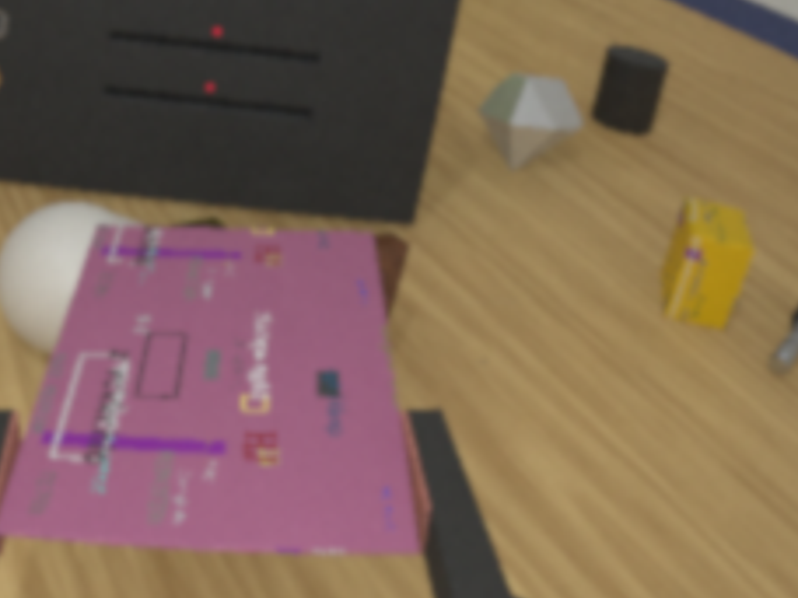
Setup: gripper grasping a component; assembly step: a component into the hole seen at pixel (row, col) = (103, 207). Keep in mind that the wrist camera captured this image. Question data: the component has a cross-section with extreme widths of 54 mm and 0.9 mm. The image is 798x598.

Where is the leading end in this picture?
(234, 230)
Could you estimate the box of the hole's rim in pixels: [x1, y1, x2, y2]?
[105, 87, 309, 117]
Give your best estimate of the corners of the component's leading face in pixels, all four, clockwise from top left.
(104, 224), (365, 231), (364, 235), (104, 228)
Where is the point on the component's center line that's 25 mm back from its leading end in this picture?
(227, 297)
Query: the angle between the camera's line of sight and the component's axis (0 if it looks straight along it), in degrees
28
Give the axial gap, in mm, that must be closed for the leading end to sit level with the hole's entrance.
Can't tell exactly from this far: about 78 to 107 mm. A closer look would settle it.
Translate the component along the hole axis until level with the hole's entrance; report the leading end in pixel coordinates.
(227, 84)
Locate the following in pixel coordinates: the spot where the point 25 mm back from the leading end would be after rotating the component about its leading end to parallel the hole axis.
(236, 298)
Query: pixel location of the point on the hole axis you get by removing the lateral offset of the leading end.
(207, 254)
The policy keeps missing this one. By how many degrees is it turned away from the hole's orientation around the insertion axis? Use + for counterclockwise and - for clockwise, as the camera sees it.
7°
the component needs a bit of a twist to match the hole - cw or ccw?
cw
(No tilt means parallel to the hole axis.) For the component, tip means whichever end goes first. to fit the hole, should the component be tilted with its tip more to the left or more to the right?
left
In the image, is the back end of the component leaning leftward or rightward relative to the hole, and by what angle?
Leftward, 4°
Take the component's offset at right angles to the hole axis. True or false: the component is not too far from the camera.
True
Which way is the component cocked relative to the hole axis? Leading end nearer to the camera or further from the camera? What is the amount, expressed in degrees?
0°
